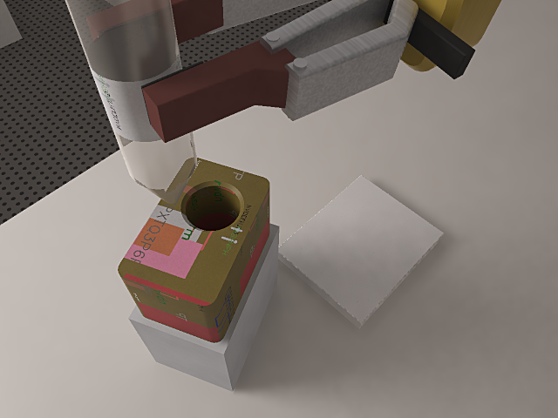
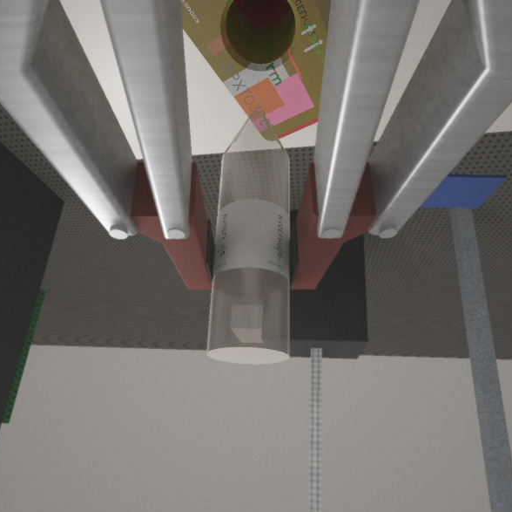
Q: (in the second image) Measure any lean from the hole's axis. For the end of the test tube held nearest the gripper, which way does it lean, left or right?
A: right
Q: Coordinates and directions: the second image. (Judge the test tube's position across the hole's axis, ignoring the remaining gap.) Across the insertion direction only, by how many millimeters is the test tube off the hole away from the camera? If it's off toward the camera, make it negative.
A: +20.1 mm
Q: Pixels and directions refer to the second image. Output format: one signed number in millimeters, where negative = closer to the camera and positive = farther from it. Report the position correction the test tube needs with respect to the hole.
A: -20.1
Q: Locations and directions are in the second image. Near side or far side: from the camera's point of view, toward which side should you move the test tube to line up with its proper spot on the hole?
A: Near side
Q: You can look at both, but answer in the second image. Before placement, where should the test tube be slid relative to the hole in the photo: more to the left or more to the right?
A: It should be slid more to the left.
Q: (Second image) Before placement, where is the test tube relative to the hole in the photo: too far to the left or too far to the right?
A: It's too far to the right.
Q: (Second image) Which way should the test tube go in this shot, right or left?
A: It should go left.
